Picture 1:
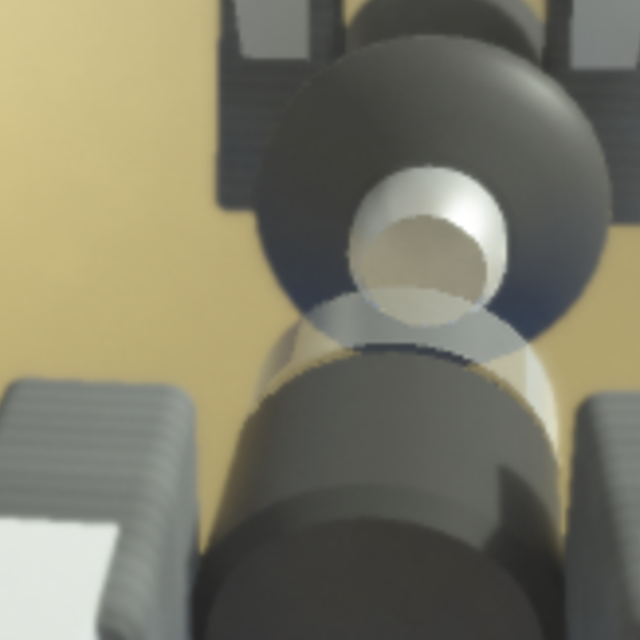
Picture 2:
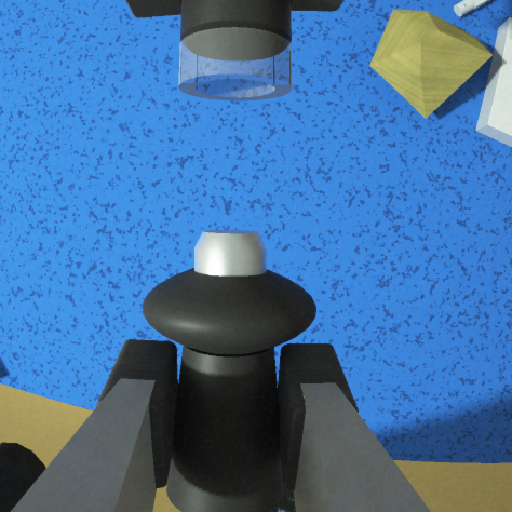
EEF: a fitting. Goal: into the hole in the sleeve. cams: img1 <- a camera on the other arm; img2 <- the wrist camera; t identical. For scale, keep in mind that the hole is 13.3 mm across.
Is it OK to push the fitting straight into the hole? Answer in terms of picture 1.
Yes. It's lined up and straight, so slide it straight in.
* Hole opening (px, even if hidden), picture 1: [402, 424]
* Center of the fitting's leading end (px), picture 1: [425, 271]
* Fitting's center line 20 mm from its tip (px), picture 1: [435, 176]
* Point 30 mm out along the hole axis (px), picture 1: [423, 237]
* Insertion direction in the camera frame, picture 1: [-0.08, 0.22, -0.97]
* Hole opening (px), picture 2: [235, 88]
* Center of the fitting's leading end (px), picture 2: [230, 231]
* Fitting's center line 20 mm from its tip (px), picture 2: [228, 347]
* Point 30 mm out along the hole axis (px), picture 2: [232, 267]
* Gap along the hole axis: 24.1 mm
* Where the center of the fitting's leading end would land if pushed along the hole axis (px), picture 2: [233, 89]
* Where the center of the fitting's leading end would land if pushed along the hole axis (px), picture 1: [408, 428]
